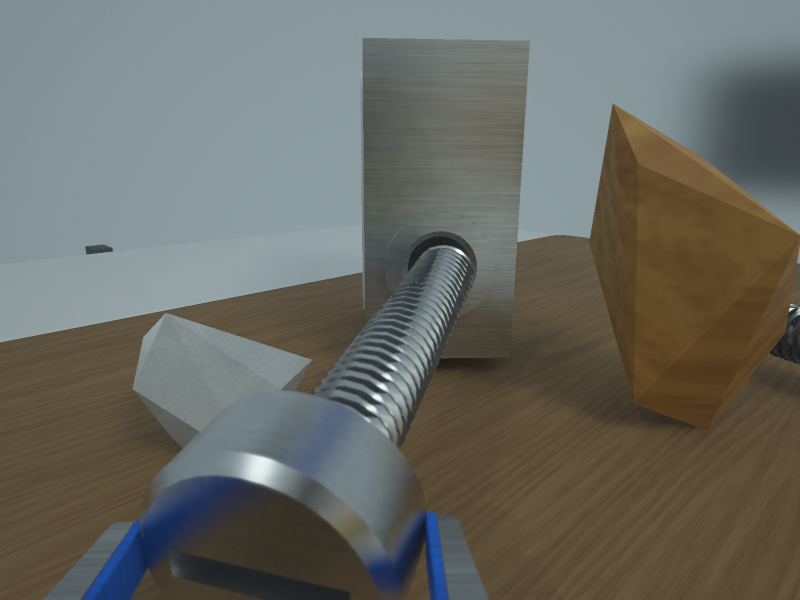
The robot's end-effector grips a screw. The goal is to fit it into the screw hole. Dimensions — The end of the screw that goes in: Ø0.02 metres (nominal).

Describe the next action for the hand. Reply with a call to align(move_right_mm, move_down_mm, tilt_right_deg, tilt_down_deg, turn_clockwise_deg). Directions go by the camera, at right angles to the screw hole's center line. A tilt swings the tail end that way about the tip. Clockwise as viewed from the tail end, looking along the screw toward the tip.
align(-1.0, 0.0, 19, -7, 0)
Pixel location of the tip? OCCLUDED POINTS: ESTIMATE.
(445, 272)
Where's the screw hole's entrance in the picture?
(439, 268)
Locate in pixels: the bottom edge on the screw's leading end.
(445, 298)
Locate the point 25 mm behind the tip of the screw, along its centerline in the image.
(428, 301)
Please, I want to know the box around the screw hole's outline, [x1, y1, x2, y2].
[408, 237, 471, 298]
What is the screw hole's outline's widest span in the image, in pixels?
63
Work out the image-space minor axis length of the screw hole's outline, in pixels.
61
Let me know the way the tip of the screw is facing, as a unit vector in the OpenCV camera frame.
[0.27, -0.37, 0.89]
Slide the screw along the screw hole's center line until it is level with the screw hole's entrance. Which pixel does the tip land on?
(442, 268)
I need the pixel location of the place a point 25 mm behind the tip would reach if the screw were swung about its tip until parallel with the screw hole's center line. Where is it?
(457, 291)
